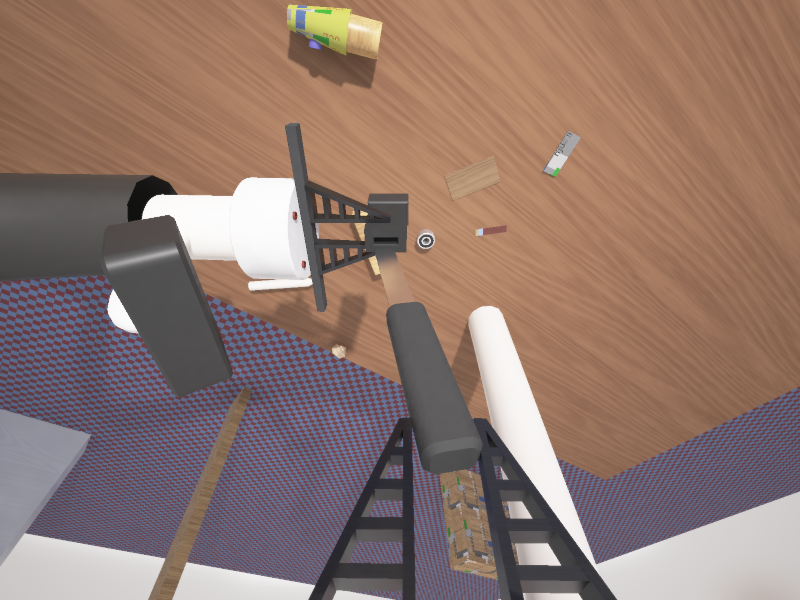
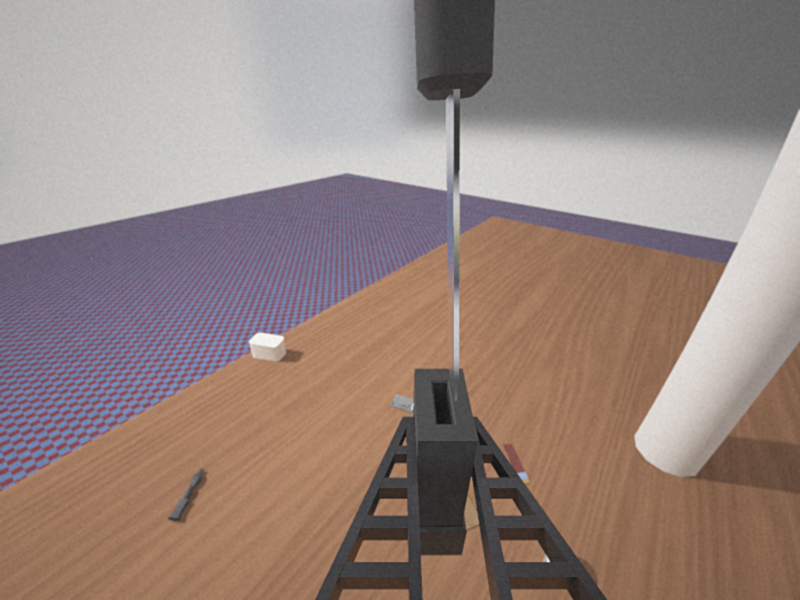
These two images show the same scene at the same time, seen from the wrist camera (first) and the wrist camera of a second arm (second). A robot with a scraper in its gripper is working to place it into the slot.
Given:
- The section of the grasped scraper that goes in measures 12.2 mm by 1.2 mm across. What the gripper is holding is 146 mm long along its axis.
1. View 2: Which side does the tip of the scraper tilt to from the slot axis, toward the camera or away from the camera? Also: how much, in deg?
10° toward
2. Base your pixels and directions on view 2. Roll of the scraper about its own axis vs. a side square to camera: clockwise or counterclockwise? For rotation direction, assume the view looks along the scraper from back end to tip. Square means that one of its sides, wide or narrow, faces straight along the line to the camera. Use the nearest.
Counterclockwise
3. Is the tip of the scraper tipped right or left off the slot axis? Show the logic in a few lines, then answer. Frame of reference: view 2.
Tip at (453, 389)
50 mm back along its center line: (452, 206)
If it were straight, that would be at (473, 215)
The difference has a component of 21.9 px left
At about 4.71 px/mm, that's 21.9 / 4.71 = 4.6 mm
Its back end leans asin(4.6 / 50) = 5° that way, so its tip points right
=> Right
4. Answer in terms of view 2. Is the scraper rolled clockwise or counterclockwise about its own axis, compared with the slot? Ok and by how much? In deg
0°
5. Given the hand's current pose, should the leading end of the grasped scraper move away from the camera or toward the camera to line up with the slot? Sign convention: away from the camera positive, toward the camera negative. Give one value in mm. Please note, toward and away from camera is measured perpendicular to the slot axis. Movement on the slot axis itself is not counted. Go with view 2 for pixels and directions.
0.6
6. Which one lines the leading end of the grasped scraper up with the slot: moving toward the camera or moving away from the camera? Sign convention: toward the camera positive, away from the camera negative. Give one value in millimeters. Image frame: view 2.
-0.6
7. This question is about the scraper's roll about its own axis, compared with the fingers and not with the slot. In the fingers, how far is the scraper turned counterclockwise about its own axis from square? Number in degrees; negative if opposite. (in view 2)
0
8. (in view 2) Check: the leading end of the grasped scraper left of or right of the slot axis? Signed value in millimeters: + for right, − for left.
2.6
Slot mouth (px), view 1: (385, 241)
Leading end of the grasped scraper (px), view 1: (383, 248)
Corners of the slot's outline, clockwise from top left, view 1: (373, 237), (398, 237), (398, 244), (373, 244)
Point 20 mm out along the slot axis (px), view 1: (384, 256)
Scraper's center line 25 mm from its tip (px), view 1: (389, 266)
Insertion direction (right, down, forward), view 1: [0.01, -0.58, 0.81]
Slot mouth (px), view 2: (442, 400)
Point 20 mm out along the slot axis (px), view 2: (447, 348)
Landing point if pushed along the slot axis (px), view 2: (451, 403)
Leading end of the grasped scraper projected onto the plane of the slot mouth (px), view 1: (384, 244)
